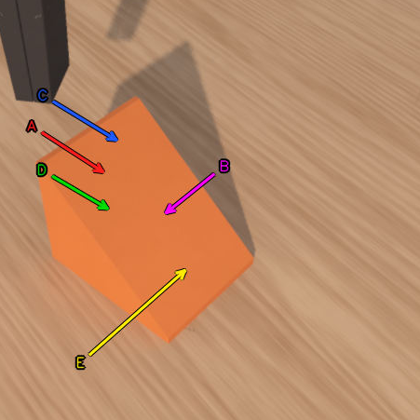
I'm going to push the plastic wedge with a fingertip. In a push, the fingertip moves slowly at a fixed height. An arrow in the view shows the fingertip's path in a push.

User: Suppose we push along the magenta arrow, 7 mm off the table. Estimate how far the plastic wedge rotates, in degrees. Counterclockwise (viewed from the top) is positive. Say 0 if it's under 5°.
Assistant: 0
